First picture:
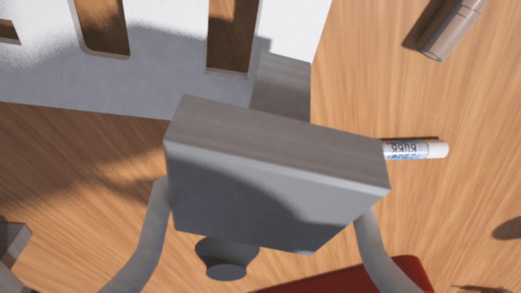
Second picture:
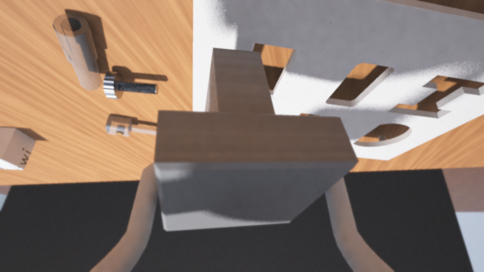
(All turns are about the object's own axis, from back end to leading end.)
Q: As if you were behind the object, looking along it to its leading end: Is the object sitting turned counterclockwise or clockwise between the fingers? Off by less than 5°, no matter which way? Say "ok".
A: clockwise

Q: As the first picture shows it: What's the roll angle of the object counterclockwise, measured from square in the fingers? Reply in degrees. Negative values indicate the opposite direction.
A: -12

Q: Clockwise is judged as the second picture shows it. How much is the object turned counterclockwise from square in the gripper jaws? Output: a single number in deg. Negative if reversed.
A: -12
